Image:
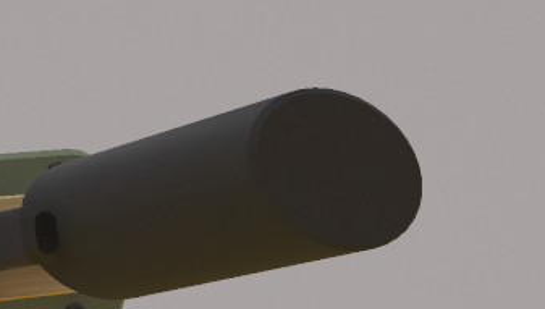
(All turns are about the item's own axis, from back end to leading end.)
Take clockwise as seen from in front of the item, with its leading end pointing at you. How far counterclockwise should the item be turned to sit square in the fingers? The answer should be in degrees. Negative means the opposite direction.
17.2
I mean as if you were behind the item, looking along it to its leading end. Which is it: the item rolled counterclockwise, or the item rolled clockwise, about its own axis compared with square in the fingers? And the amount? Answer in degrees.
counterclockwise, 17.2°
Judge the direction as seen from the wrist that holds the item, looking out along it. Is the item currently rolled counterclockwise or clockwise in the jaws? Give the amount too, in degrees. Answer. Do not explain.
counterclockwise, 17.2°
